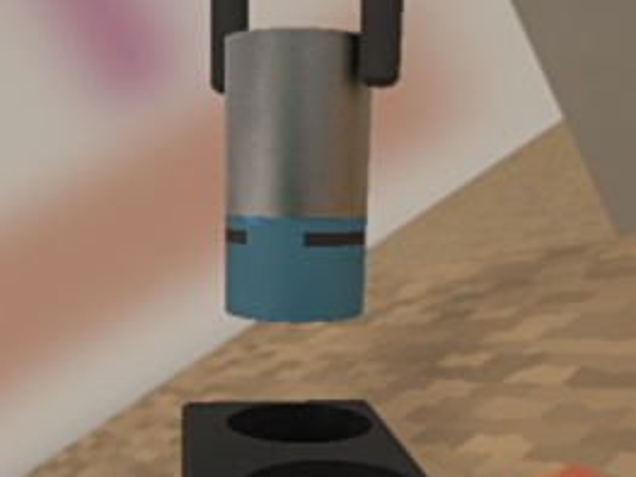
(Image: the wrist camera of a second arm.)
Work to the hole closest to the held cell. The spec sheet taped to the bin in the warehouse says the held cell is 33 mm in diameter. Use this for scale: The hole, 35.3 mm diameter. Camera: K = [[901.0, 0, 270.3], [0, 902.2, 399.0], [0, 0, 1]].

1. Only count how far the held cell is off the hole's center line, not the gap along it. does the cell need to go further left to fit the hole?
no

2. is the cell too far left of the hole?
yes

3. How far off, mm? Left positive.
1.8 mm

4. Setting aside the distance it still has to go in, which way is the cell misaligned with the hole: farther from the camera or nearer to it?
Farther

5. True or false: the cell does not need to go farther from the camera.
True

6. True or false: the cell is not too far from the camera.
False
